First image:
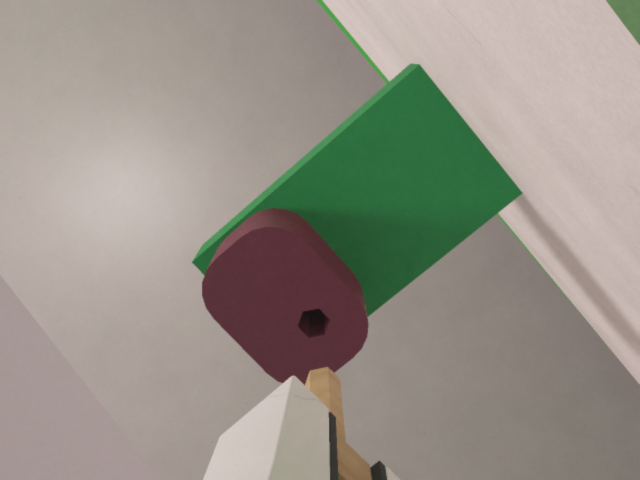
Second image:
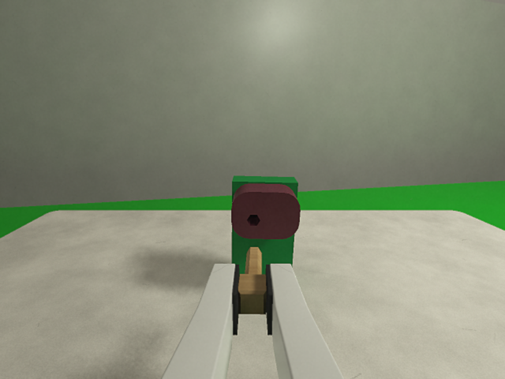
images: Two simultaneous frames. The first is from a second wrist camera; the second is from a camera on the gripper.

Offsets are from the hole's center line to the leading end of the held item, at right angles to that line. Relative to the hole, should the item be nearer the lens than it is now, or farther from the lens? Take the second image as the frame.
Nearer
